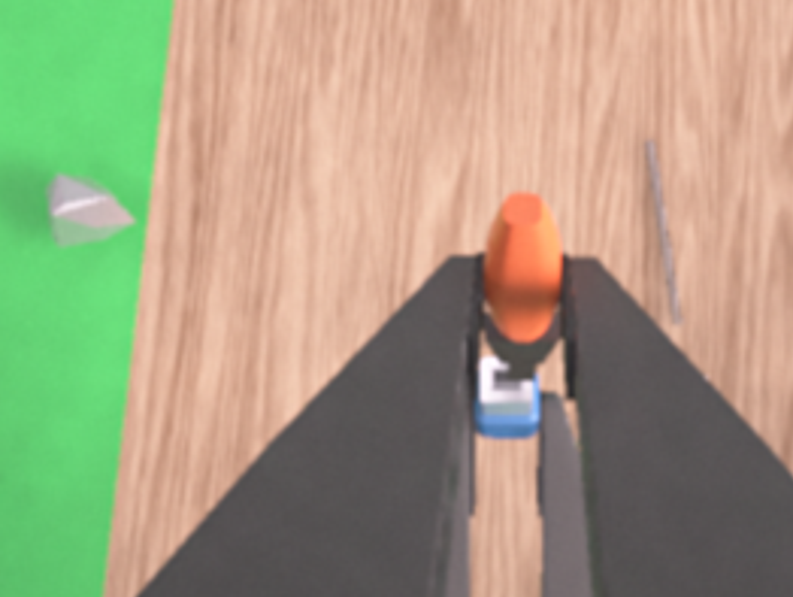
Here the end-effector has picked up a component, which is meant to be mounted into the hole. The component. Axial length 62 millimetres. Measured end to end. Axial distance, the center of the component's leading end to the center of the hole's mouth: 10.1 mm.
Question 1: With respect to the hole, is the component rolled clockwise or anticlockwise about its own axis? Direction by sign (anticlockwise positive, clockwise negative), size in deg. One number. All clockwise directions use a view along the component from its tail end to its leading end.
0
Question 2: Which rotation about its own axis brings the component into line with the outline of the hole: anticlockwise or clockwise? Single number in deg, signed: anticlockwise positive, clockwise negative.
0
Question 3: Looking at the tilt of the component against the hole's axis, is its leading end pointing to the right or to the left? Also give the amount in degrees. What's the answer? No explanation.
0°
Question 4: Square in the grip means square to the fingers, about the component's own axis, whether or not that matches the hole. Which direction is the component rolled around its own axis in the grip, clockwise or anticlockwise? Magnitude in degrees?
0°
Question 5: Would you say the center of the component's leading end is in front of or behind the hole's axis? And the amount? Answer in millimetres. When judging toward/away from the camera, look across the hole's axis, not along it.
1.9 mm in front
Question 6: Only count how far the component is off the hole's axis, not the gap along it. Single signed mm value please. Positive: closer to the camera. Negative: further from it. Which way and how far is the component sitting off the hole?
1.9
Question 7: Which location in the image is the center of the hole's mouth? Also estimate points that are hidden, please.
(506, 379)
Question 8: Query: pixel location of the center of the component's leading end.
(521, 372)
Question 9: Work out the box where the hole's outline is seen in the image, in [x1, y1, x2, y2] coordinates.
[491, 367, 522, 391]
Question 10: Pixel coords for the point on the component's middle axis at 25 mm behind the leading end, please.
(522, 320)
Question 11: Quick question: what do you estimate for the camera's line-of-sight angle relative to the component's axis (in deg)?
20
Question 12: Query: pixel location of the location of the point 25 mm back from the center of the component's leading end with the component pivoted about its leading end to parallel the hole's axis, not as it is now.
(523, 323)
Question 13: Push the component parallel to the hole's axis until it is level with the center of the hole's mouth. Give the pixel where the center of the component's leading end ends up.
(520, 388)
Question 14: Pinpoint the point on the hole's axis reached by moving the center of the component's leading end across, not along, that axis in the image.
(506, 362)
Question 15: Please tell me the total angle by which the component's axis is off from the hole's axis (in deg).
1
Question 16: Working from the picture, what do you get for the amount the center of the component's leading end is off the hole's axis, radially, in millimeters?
3.5
